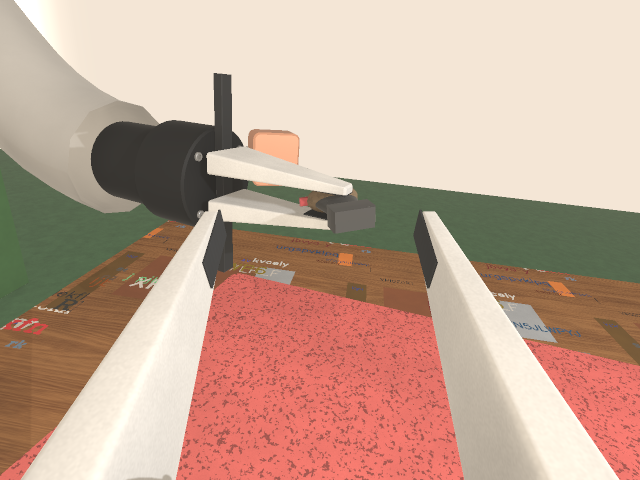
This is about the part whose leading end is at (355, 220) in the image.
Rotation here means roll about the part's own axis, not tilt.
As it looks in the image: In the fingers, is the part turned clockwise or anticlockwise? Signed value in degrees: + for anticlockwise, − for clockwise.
+7.9
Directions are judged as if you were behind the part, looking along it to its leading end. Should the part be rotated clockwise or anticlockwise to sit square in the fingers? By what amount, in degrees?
Anticlockwise, 7.9°
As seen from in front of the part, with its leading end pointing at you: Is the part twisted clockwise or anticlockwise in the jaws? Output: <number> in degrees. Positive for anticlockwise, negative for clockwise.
+7.9
